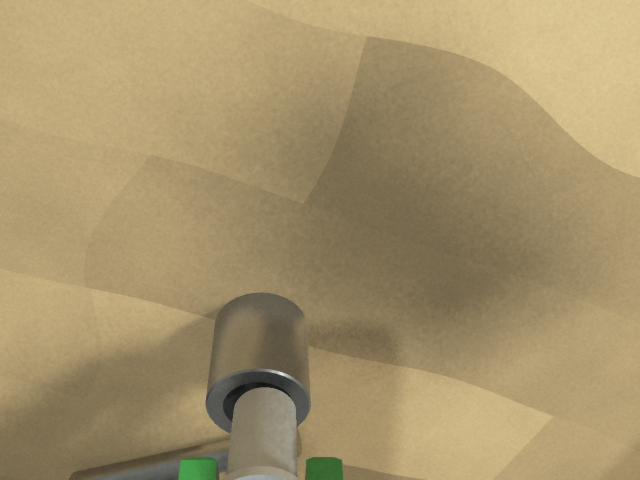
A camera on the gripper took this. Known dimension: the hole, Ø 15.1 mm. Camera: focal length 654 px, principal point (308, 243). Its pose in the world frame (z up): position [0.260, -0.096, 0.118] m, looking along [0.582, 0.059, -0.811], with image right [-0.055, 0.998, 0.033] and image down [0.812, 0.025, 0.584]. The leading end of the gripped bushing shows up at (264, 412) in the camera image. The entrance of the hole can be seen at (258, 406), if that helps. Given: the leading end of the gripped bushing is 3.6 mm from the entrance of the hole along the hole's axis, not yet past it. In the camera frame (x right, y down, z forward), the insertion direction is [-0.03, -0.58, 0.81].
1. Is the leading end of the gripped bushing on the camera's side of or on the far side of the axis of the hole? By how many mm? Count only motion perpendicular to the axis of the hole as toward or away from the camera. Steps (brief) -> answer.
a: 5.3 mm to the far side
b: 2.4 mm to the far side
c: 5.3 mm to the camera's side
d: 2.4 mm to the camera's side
Tip at (264, 412), hole at (258, 406)
Gap along the axis ≈ 3.6 mm
Pushed straight in, it lands at (265, 399)
Its miss has a component of 7.7 px towards the camera
Scale that way ≈ 3.16 px/mm
Offset = 7.7 / 3.16 = 2.4 mm
=> d
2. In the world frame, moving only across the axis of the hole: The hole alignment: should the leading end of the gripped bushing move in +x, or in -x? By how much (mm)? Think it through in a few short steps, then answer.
Move right ≈ -1.4 mm, along [0.01, 1.00, 0.00]
Move away from the camera ≈ 2.5 mm, along [1.00, -0.01, 0.00]
x: -1.4 × 0.01 + 2.5 × 1.0 = 2.5 mm
=> +x, 2.5 mm
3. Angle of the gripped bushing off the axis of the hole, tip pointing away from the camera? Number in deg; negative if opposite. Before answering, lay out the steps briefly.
If it were straight, the gripped bushing would be seen about 50° from end-on
It's seen about 40° from end-on
Its rear end leans 50 - 40 = 10° towards the camera, so its tip points away from the camera
=> 10
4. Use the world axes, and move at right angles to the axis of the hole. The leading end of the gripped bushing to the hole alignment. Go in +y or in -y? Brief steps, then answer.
Move right ≈ -1.4 mm, along [0.01, 1.00, 0.00]
Move away from the camera ≈ 2.5 mm, along [1.00, -0.01, 0.00]
y: -1.4 × 1.0 + 2.5 × -0.01 = -1.4 mm
=> -y
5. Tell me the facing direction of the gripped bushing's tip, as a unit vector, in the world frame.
[0.18, 0.01, -0.98]
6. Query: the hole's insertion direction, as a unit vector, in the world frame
[0.00, 0.00, -1.00]
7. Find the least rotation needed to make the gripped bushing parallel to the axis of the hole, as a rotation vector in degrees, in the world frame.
[-1, 10, 0]
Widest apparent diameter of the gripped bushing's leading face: 62 px
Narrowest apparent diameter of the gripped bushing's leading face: 49 px
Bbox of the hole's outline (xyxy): [222, 382, 293, 429]
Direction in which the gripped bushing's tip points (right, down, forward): [-0.03, -0.43, 0.90]
